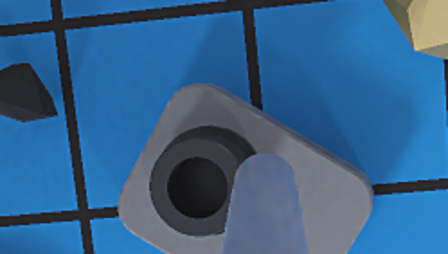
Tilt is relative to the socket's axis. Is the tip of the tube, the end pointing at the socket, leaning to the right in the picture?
No
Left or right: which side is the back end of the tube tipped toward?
Right
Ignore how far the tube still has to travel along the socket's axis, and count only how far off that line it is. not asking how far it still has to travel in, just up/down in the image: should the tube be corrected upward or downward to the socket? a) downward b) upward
a
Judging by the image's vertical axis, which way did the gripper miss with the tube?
Up
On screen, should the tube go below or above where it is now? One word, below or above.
below
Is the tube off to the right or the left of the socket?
It's off to the right.
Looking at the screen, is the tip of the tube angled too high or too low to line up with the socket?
Too high
